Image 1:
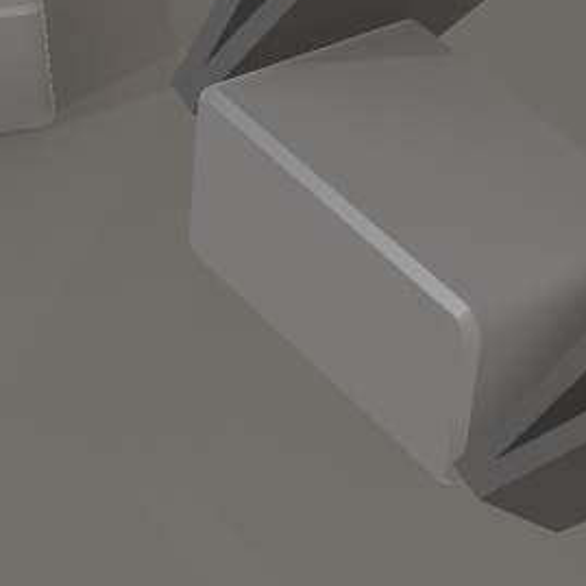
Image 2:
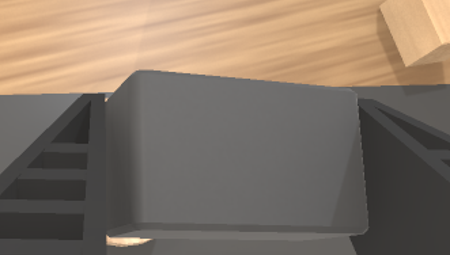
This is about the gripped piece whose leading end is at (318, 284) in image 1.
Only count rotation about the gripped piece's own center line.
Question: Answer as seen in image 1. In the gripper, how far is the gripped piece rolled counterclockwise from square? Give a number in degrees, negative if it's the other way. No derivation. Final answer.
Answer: 14.6
